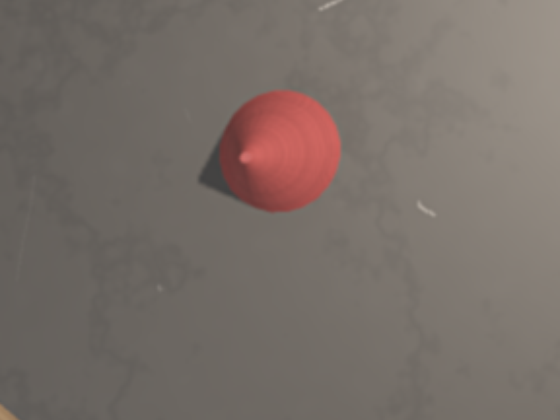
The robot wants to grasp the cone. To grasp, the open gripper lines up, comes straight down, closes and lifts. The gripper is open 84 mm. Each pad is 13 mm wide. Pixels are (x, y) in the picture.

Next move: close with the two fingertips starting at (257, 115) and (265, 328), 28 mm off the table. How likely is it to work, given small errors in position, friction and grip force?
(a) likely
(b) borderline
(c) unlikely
b
